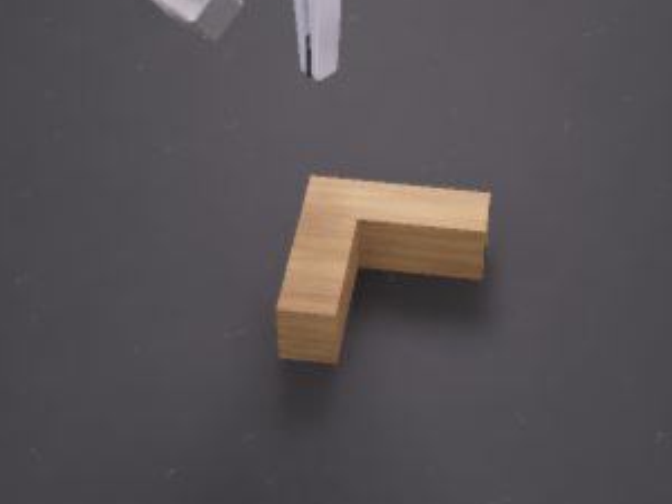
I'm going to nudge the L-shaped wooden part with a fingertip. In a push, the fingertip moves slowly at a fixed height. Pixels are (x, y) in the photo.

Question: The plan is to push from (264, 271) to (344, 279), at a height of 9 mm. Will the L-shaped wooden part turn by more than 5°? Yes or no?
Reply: Yes
